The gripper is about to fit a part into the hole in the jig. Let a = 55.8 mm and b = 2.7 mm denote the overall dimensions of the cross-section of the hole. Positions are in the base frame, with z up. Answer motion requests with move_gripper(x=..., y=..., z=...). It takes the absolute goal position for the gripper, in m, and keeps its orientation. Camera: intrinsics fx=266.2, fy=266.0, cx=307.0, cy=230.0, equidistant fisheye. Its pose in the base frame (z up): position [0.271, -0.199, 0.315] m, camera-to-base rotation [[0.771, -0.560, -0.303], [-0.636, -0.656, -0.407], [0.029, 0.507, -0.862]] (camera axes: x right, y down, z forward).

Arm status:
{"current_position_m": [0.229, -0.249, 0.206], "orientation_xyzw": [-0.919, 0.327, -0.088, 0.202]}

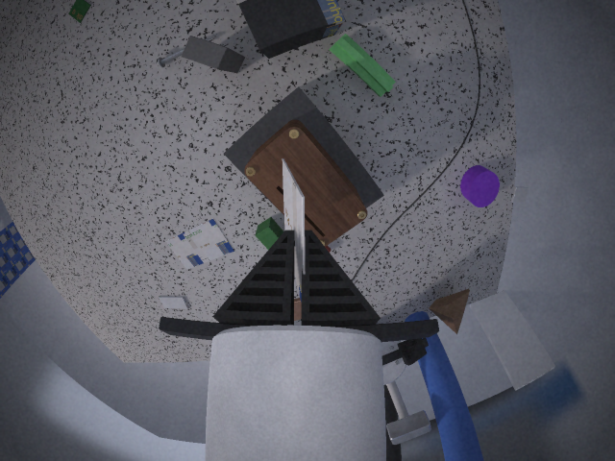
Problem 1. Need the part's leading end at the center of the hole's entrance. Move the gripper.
move_gripper(x=0.226, y=-0.272, z=0.191)

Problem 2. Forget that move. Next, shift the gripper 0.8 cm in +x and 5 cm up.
move_gripper(x=0.237, y=-0.249, z=0.256)

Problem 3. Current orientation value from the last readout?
[-0.919, 0.327, -0.088, 0.202]
